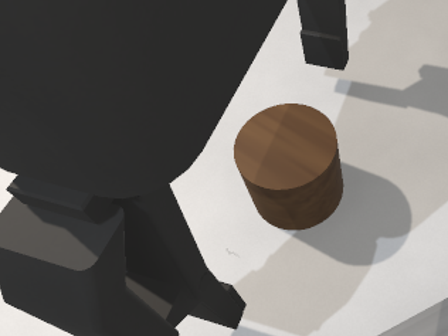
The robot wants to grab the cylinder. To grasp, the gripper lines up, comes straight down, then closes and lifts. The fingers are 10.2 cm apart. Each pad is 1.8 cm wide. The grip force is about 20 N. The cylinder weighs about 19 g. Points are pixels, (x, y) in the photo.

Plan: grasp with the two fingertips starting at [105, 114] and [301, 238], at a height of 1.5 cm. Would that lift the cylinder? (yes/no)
no
